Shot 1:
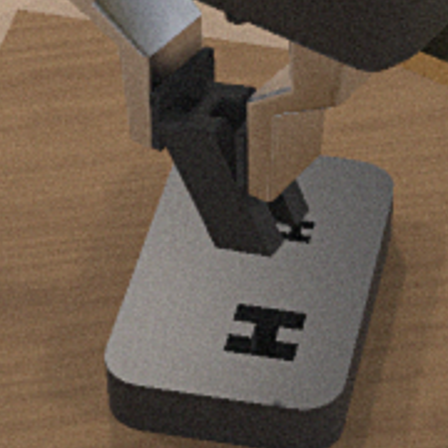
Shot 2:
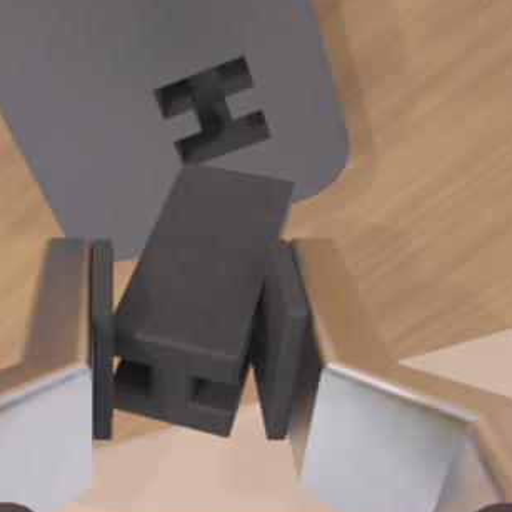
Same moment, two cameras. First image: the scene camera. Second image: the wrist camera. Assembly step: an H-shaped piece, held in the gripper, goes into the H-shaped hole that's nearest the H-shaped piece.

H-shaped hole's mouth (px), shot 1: [265, 332]
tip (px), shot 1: [263, 230]
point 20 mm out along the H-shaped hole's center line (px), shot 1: [265, 265]
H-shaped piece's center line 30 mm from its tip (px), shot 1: [211, 119]
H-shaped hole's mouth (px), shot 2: [212, 114]
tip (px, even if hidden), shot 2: [234, 212]
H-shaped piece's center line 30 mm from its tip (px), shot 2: [178, 364]
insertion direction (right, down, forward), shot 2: [0.00, -0.62, 0.79]
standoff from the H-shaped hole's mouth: 31 mm
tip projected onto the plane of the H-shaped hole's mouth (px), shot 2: [214, 119]
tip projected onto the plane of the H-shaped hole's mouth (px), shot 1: [264, 334]
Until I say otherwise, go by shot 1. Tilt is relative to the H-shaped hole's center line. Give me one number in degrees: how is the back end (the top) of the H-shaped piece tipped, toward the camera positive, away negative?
-3.9°
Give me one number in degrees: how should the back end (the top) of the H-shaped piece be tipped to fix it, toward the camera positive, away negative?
+3.9°
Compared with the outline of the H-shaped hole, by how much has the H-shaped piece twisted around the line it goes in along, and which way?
Clockwise, 22.6°.
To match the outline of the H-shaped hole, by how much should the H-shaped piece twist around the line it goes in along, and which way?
Anticlockwise, 22.6°.
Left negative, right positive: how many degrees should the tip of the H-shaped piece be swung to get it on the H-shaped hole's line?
-20.4°
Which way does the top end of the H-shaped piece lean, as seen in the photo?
Left
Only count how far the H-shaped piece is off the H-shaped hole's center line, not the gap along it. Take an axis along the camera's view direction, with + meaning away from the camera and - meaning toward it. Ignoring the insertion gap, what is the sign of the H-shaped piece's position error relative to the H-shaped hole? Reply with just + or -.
-
